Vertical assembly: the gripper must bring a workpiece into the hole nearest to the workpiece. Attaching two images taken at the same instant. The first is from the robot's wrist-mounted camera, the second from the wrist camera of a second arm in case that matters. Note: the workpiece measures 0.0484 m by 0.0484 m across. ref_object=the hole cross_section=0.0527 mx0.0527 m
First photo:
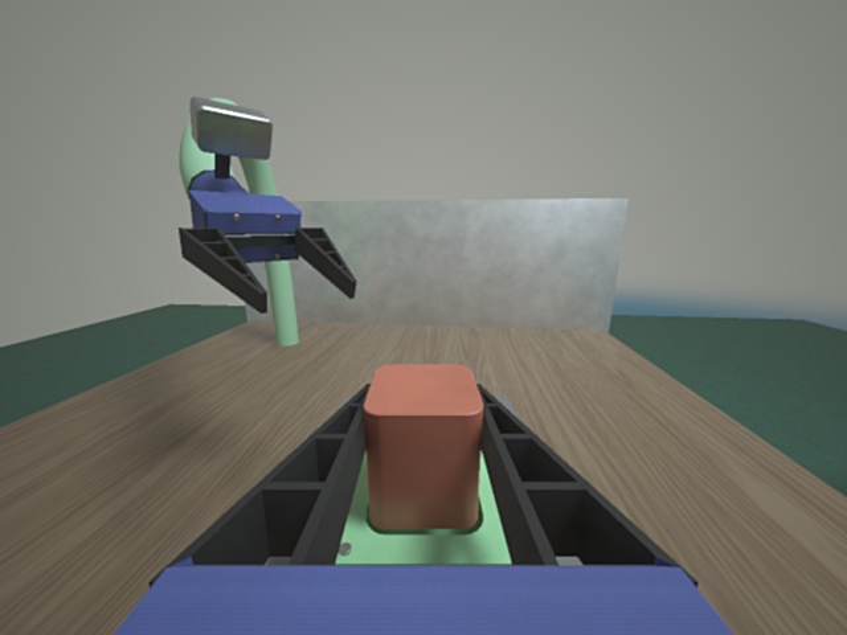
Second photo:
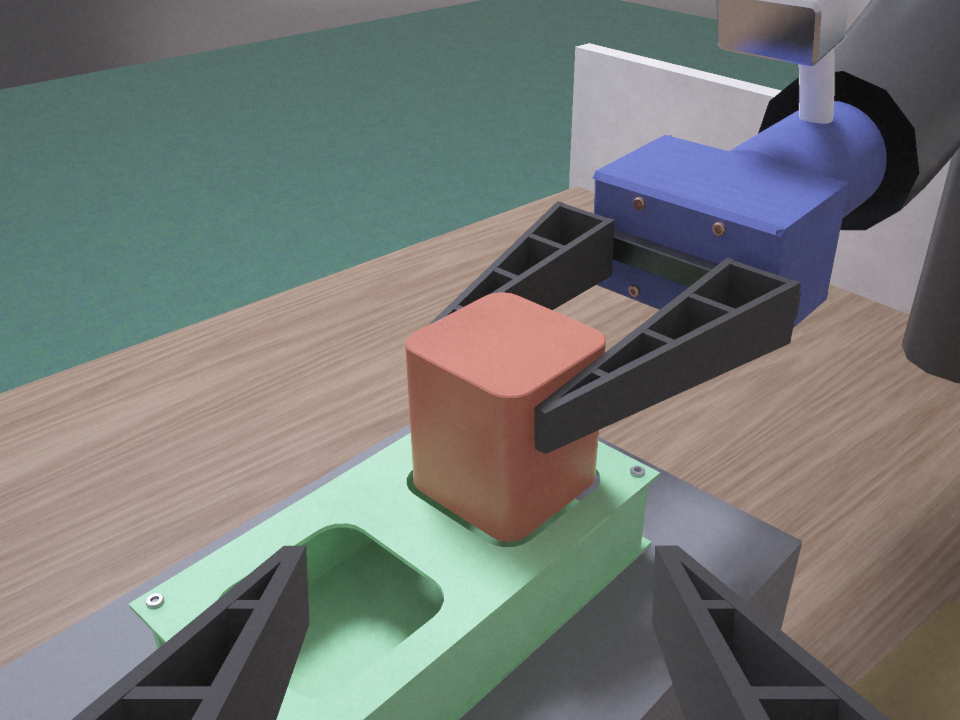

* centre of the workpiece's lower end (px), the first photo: (423, 487)
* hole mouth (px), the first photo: (424, 487)
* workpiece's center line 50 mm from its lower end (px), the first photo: (423, 396)
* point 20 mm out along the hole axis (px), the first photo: (424, 452)
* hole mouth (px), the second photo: (503, 478)
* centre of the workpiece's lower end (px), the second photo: (504, 478)
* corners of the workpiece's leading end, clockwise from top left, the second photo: (403, 481), (499, 419), (604, 476), (510, 550)
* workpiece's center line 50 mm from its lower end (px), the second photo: (505, 354)
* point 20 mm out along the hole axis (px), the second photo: (503, 431)
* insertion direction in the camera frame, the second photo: [0.01, 0.84, 0.54]
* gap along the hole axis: 0.2 mm
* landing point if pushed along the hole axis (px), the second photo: (504, 479)
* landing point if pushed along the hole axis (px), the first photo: (423, 487)
